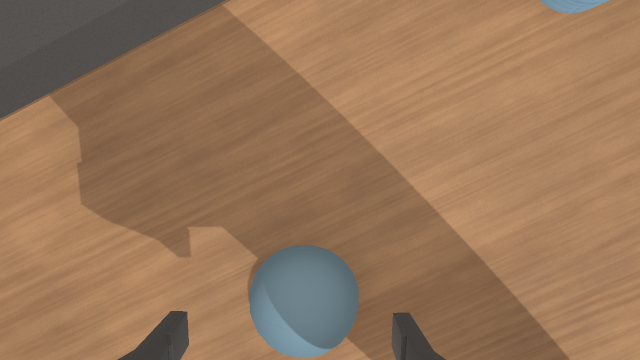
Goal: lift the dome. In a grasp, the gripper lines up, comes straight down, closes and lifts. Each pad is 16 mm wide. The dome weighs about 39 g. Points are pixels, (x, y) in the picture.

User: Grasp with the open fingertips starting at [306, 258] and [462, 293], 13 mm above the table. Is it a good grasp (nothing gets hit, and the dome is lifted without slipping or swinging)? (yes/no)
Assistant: no
